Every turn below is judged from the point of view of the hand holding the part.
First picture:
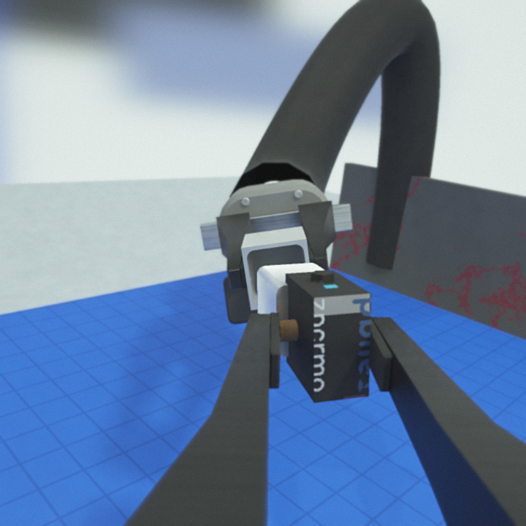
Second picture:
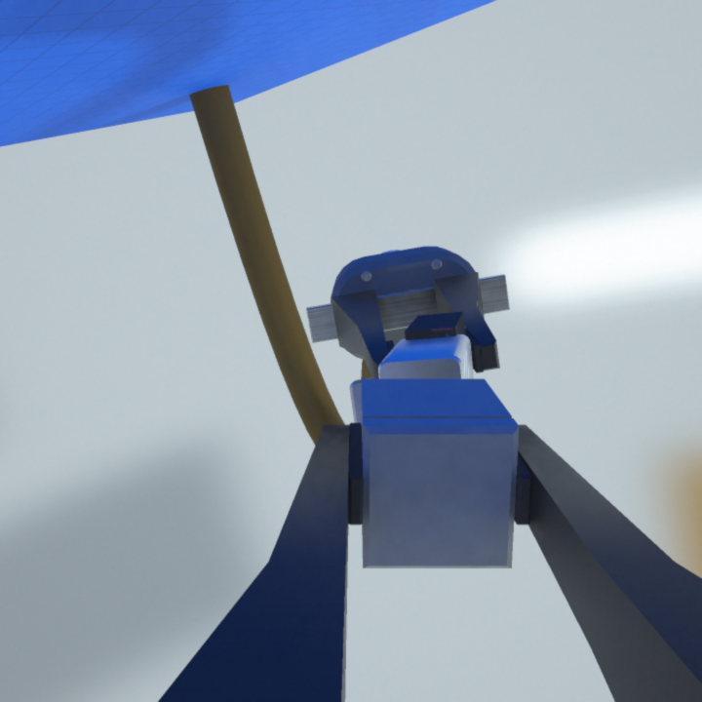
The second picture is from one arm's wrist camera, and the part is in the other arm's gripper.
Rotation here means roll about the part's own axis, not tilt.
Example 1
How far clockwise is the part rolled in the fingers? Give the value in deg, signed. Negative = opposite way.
-3
